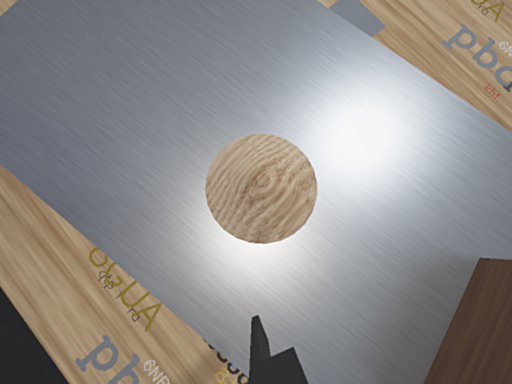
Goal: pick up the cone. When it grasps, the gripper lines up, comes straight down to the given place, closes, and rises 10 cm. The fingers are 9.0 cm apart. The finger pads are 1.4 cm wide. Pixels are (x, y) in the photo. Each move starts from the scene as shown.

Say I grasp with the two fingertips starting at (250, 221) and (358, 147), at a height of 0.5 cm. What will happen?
A finger hits the cone on the way in.

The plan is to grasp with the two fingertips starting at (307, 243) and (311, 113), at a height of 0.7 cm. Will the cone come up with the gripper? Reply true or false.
false
